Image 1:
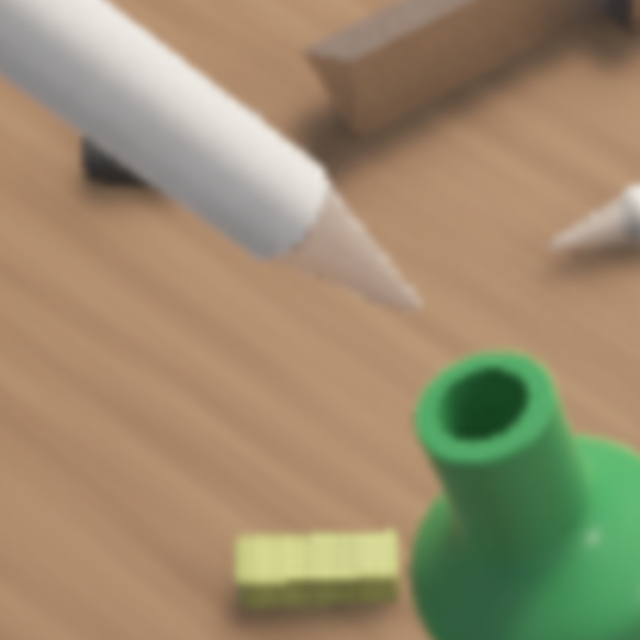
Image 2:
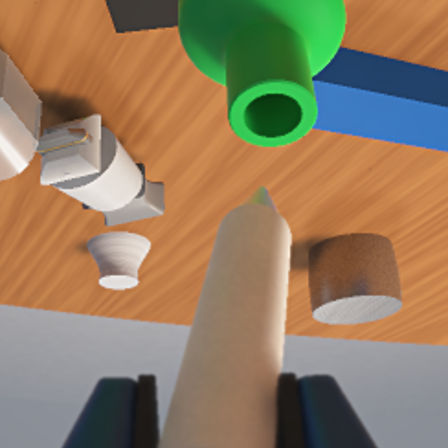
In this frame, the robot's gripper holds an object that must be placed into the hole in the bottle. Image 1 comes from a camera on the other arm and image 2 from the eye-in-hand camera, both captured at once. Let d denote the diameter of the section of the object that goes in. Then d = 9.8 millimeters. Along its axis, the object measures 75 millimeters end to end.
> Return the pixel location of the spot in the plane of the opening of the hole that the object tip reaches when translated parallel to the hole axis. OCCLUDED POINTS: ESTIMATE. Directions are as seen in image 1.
(467, 427)

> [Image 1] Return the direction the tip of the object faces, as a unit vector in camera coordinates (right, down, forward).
[0.66, 0.45, 0.60]

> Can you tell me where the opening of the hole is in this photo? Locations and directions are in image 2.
(272, 115)

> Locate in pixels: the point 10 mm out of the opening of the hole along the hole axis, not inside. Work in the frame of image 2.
(277, 152)

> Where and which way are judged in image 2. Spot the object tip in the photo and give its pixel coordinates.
(261, 191)

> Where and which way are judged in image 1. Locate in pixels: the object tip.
(414, 308)

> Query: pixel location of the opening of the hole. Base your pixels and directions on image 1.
(482, 404)

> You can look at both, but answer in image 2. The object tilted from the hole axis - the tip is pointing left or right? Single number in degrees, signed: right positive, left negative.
5

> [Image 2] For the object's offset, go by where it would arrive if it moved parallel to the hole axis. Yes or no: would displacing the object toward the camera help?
No

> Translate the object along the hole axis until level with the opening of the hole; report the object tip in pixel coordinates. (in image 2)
(255, 112)

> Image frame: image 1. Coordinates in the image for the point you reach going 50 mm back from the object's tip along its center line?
(31, 23)

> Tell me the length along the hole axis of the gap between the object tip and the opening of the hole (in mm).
20.3 mm

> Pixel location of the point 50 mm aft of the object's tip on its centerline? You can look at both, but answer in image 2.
(234, 352)

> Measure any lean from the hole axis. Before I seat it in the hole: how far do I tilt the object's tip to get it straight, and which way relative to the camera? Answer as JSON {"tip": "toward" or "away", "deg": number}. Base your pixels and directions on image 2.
{"tip": "toward", "deg": 26}

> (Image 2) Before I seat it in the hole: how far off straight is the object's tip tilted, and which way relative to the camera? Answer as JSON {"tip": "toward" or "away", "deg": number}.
{"tip": "away", "deg": 26}

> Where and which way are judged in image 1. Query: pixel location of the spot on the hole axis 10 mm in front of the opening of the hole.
(458, 347)

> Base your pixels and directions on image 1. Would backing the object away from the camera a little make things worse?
No

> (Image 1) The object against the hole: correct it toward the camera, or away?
away
